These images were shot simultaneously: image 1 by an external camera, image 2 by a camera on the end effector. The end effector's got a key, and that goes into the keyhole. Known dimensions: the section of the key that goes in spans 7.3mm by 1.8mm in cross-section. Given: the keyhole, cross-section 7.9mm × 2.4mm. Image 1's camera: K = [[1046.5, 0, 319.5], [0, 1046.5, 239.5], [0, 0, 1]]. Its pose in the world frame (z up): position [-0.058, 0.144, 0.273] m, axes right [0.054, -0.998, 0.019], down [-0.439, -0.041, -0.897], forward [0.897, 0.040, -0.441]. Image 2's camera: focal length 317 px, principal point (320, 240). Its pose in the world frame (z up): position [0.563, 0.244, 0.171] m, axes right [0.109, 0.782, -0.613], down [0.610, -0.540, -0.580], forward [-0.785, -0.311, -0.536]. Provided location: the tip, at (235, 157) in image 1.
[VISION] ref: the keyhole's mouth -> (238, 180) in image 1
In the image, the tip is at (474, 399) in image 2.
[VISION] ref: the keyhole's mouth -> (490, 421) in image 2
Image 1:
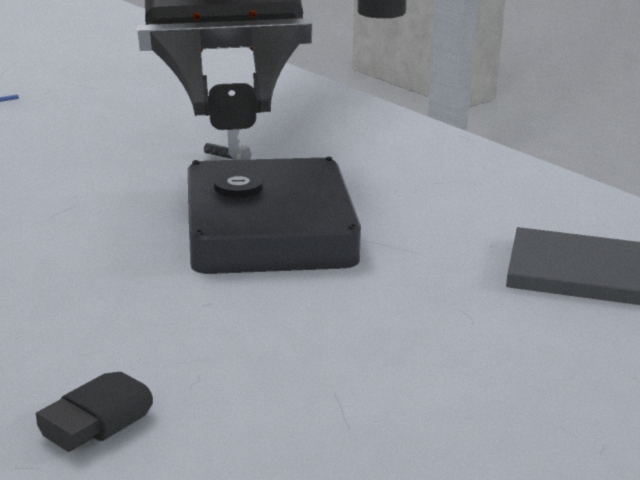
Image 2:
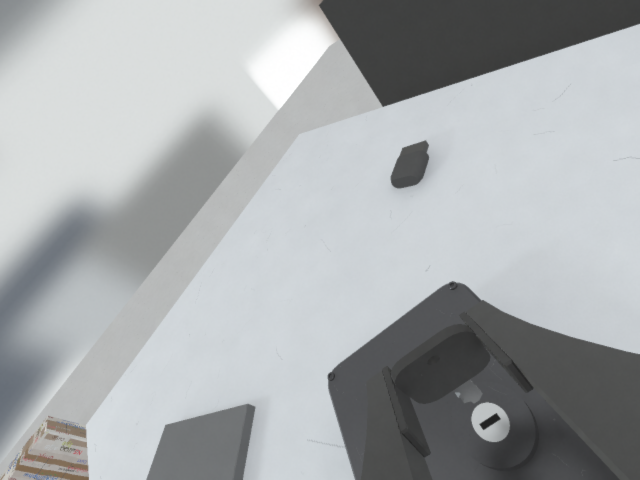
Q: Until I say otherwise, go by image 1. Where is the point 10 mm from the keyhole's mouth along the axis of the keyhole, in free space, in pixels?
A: (238, 165)
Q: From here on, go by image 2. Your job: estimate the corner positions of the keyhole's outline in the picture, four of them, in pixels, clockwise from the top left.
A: (479, 424), (496, 412), (501, 419), (483, 430)
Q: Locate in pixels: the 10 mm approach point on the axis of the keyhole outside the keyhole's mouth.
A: (480, 414)
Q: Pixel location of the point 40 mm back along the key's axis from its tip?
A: (430, 355)
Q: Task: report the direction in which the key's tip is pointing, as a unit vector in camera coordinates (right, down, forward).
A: [0.59, 0.59, 0.55]
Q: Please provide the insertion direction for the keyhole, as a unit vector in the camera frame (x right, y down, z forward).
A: [0.61, 0.58, 0.54]
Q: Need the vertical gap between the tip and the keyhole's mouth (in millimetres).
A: 15.8 mm
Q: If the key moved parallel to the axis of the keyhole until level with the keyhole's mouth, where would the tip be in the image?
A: (489, 412)
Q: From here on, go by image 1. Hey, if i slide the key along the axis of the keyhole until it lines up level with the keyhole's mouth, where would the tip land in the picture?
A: (235, 182)
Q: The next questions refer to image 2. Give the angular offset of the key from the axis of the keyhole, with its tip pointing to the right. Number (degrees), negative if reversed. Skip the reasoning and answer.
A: -2
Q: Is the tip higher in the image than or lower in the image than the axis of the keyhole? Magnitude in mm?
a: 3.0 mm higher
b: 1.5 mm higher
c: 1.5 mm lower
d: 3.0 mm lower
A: a
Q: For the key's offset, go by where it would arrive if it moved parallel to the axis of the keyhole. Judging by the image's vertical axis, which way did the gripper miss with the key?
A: Up
